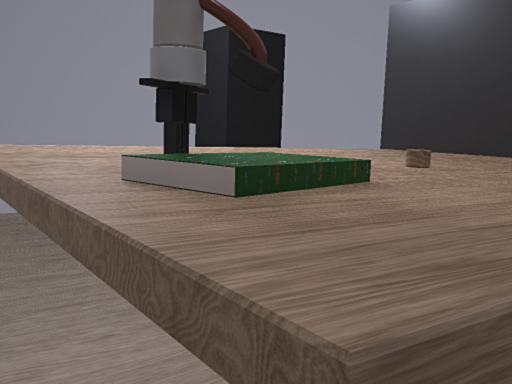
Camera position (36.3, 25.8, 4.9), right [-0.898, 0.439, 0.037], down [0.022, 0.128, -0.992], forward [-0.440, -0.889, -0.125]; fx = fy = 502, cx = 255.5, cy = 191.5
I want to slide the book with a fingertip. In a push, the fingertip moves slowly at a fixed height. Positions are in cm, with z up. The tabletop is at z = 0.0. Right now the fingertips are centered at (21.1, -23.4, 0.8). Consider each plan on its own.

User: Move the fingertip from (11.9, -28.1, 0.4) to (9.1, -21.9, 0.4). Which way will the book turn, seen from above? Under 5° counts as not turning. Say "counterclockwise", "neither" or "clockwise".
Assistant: clockwise

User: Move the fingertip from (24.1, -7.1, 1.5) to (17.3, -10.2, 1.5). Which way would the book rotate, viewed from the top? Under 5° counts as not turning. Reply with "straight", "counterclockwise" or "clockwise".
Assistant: counterclockwise

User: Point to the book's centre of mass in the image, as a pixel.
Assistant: (255, 169)

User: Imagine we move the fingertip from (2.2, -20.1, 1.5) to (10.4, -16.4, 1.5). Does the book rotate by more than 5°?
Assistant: Yes.

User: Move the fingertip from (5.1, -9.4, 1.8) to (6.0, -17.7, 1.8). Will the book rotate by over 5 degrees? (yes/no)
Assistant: yes

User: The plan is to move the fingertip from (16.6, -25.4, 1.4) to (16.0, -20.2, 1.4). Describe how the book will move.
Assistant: It slides along with almost no turn.

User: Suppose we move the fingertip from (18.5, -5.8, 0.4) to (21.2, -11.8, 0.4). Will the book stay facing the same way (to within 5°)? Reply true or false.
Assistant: false

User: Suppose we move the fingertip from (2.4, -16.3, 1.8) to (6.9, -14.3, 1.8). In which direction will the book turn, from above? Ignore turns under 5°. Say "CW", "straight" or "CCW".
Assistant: CW

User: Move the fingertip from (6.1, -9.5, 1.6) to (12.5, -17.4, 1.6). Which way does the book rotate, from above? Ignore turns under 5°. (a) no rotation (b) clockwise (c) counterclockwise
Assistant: c
